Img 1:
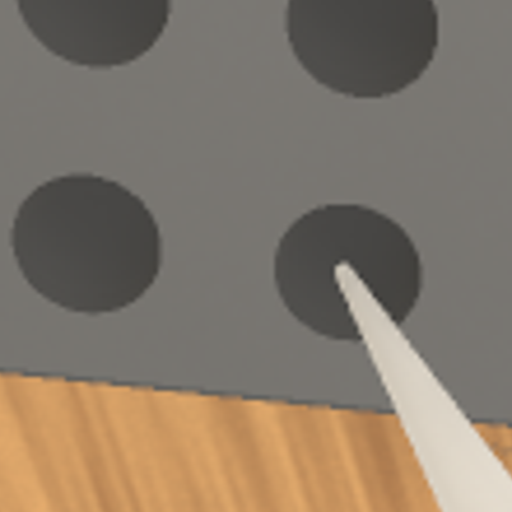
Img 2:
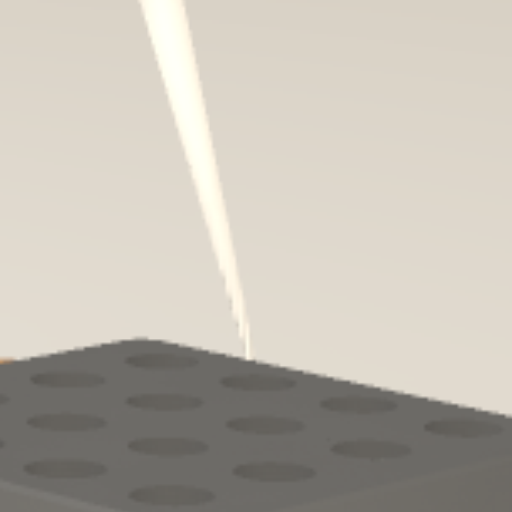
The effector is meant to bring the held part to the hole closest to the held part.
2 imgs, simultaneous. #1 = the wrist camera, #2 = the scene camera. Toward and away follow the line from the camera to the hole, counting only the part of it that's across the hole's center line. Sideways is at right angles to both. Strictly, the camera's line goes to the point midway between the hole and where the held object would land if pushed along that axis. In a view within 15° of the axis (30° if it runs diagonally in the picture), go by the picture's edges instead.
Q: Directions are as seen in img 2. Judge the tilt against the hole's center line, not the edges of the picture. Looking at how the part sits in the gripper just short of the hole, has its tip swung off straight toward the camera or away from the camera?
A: Its tip has swung 15° toward the camera.

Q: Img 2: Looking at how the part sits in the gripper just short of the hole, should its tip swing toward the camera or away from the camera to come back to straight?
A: Its tip should swing 15° away from the camera.

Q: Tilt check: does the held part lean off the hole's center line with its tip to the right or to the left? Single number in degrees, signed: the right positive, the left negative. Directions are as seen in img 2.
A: 15

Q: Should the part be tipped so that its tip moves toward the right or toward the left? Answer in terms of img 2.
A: Its tip should move toward the left.

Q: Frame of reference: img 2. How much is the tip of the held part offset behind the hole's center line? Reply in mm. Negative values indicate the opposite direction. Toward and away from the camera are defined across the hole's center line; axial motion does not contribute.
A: -0.8
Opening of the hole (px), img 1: (348, 273)
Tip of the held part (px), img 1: (343, 271)
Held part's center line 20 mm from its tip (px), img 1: (416, 394)
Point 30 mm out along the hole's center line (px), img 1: (261, 454)
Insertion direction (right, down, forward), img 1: [-0.04, -0.36, 0.93]
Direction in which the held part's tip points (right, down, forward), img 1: [-0.40, -0.38, 0.83]
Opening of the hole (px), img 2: (258, 382)
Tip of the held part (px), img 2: (251, 360)
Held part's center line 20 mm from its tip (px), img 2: (212, 205)
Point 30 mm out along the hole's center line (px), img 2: (263, 146)
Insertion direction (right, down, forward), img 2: [-0.03, 0.96, 0.28]
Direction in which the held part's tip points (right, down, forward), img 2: [0.24, 0.97, 0.02]
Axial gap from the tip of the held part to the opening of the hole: 3.0 mm
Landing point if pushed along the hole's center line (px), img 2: (250, 383)
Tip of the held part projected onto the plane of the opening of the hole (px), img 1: (350, 256)
